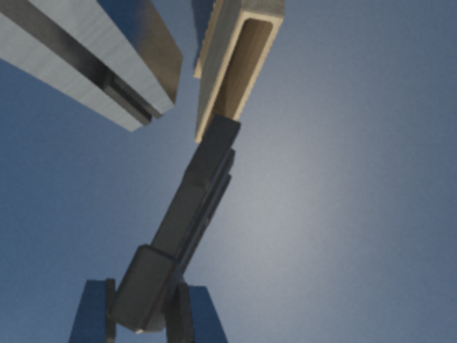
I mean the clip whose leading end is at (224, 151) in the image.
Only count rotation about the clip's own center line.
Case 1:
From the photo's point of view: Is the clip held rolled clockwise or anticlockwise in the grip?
anticlockwise

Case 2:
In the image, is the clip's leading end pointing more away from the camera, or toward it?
away
